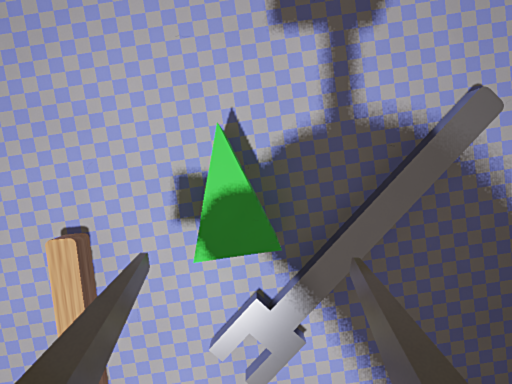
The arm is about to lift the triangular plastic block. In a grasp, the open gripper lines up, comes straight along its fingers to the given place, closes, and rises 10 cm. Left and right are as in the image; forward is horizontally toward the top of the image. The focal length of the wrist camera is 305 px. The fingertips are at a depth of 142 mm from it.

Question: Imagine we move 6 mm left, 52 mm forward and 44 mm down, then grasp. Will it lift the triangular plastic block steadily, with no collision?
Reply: Yes.
